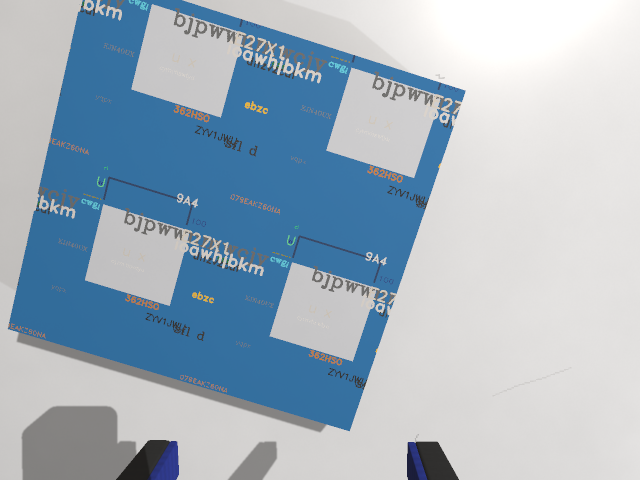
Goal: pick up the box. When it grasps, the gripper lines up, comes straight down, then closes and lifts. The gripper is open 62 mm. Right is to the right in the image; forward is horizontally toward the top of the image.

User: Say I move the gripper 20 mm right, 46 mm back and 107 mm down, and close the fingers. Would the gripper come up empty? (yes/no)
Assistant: yes

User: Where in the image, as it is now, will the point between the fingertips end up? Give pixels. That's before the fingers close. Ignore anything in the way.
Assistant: (347, 415)

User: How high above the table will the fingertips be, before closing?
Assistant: 12 mm
